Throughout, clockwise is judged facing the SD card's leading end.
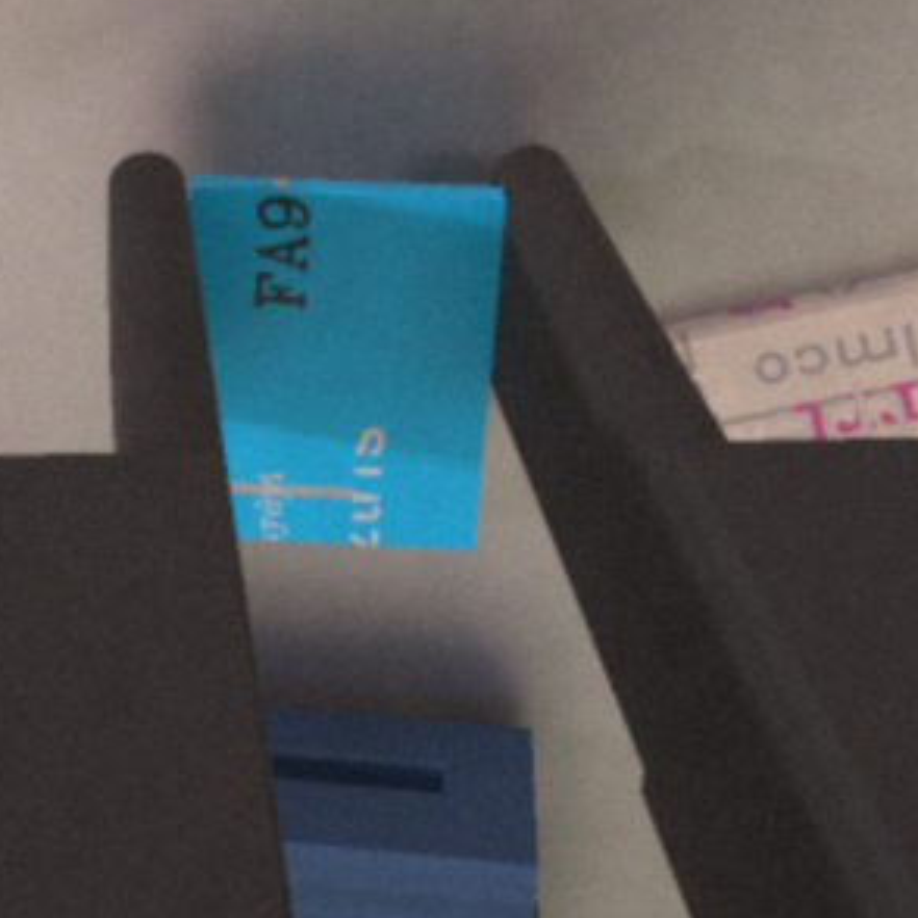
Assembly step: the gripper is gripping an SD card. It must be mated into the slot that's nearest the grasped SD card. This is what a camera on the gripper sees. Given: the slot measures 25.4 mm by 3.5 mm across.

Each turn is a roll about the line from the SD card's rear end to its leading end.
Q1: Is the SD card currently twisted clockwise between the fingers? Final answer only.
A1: no
